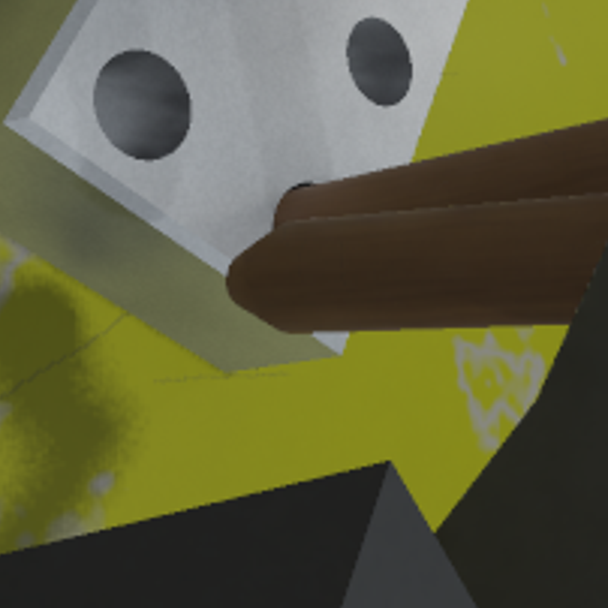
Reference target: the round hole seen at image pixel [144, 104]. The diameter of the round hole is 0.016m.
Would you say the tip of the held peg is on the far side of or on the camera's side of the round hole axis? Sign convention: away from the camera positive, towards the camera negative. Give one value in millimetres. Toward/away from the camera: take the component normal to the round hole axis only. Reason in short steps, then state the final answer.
Tip at [248, 279], round hole at [144, 104]
Gap along the axis ≈ 16.7 mm
Pushed straight in, it lands at [164, 295]
Its miss has a component of 24.1 px towards the camera
Scale that way ≈ 6.12 px/mm
Offset = 24.1 / 6.12 = 3.9 mm
Answer: -3.9
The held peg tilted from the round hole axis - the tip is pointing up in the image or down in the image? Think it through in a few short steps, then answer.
Tip at [248, 279]
50 mm back along its center line: [557, 260]
If it were straight, that would be at [550, 222]
The difference has a component of 38.8 px down in the image
At about 8.66 px/mm, that's 38.8 / 8.66 = 4.5 mm
Its back end leans asin(4.5 / 50) = 5° that way, so its tip points up in the image
Answer: up
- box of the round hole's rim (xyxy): [93, 49, 191, 160]
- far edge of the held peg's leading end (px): [269, 272]
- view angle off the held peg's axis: 42 degrees
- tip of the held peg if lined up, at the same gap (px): [225, 81]
